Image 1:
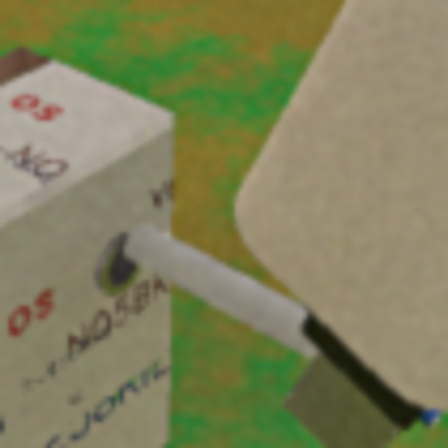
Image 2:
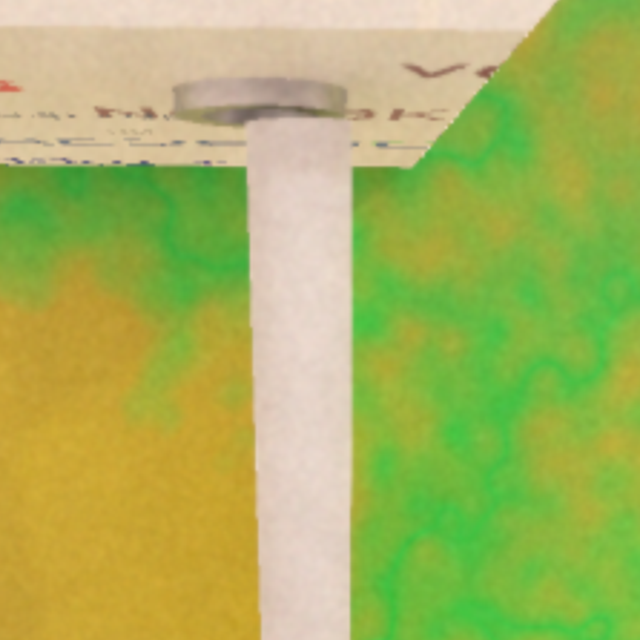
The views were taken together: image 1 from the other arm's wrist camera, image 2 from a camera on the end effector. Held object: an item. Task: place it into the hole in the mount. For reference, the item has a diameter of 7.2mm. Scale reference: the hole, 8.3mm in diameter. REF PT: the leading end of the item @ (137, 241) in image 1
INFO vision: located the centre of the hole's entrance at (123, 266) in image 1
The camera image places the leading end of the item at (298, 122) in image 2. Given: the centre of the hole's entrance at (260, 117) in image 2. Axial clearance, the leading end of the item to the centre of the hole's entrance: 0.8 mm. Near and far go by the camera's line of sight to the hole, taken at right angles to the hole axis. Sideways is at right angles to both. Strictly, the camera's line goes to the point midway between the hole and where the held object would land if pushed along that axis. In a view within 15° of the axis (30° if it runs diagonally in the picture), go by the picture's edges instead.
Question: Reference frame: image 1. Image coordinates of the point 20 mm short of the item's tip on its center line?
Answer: (222, 286)
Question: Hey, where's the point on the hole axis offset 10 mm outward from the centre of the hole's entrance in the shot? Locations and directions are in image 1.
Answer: (164, 287)
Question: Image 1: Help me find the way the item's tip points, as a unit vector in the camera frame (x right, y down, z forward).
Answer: [-0.80, -0.34, 0.49]
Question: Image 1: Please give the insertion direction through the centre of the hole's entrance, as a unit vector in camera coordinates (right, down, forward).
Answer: [-0.79, -0.32, 0.52]
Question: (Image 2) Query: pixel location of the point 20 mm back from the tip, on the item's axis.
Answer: (303, 433)
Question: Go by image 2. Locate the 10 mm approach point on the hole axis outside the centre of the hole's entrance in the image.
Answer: (261, 274)
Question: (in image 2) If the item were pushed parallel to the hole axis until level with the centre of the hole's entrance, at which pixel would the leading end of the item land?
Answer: (298, 108)
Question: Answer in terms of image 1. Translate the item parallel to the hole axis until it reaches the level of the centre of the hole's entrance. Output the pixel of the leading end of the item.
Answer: (133, 239)
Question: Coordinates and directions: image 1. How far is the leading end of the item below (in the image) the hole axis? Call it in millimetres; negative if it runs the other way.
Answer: -5.1
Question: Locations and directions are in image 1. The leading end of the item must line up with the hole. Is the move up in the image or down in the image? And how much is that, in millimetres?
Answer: 5.1 mm down
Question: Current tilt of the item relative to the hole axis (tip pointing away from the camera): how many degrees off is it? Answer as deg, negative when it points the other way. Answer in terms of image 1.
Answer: -2.2
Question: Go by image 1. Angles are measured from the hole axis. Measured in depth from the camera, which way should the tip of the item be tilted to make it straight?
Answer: Away from the camera
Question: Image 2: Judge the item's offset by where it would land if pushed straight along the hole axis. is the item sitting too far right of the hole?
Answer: yes
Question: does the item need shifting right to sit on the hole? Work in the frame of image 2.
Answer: no
